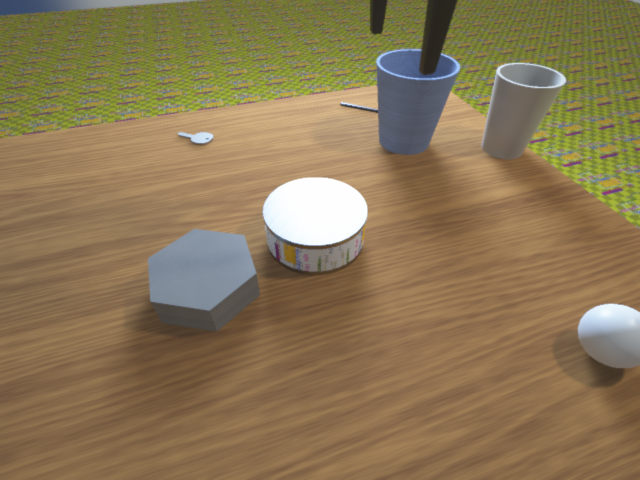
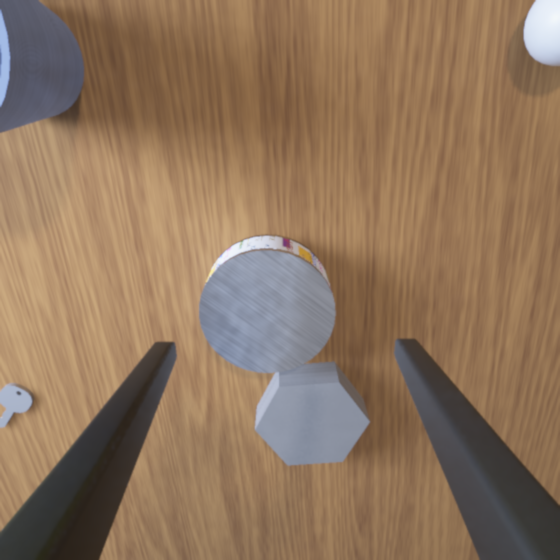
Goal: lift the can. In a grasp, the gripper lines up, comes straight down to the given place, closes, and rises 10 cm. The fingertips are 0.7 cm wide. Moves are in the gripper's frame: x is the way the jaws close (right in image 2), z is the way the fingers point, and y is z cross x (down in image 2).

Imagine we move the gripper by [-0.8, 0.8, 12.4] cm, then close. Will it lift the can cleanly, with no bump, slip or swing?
No.
